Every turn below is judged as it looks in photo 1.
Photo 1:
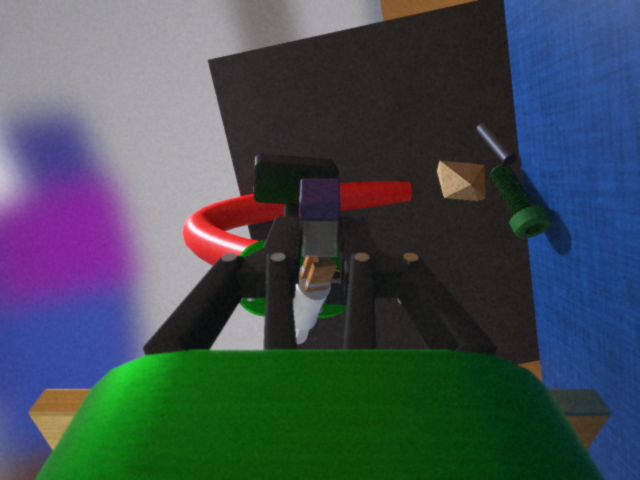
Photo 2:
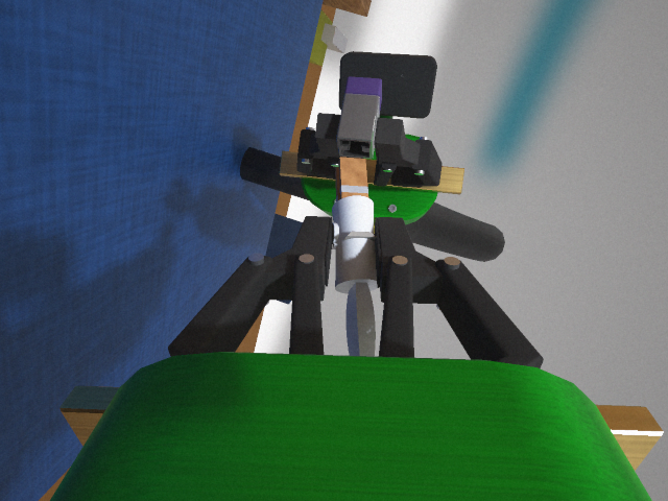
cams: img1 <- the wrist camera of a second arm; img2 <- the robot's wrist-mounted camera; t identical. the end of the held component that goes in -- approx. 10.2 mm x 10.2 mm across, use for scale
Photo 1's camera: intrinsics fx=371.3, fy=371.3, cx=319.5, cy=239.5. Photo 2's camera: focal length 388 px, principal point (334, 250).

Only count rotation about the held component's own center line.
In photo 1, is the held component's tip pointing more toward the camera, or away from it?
toward
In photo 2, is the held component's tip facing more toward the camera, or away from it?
away
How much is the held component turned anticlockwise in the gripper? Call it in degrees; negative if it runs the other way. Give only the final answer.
+13
